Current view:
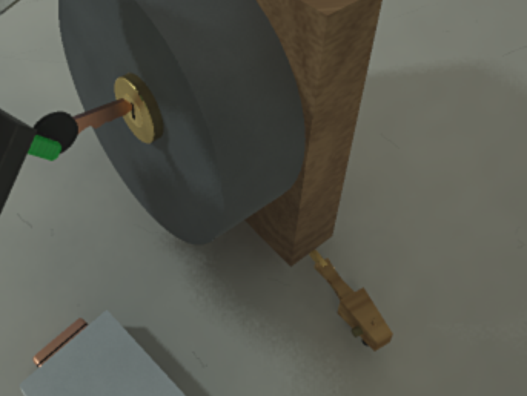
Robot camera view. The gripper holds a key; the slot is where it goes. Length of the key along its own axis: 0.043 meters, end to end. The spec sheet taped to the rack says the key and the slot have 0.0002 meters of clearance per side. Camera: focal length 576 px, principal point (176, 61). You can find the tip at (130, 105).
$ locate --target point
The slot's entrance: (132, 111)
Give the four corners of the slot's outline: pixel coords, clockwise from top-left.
(130, 100), (133, 104), (135, 120), (132, 117)
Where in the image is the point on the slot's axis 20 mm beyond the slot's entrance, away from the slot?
(90, 132)
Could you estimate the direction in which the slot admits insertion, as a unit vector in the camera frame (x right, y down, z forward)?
[0.81, -0.38, 0.44]
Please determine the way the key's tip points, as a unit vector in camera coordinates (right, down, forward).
[0.81, -0.29, 0.50]
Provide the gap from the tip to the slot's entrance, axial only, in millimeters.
0.9
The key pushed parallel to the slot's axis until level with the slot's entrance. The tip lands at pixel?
(132, 104)
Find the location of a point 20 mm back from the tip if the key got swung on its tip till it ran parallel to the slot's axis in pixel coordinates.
(87, 126)
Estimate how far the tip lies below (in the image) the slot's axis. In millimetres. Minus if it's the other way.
-2.5
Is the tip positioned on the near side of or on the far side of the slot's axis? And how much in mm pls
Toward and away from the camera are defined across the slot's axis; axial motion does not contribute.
2.7 mm to the near side
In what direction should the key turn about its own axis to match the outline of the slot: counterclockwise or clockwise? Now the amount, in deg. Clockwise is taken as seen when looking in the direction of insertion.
Hard to tell from this view: probably between 15 degrees clockwise and 18 degrees counterclockwise. I'd look again from closer, or from another side.
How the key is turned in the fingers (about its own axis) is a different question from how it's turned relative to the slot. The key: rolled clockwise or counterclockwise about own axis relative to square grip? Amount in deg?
Unclear from this view: somewhere between 25 degrees clockwise and 8 degrees counterclockwise. A closer look or another angle would help.
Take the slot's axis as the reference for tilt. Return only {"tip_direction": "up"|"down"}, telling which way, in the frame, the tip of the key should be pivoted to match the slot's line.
{"tip_direction": "up"}
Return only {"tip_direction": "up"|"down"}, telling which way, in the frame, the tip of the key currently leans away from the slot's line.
{"tip_direction": "down"}
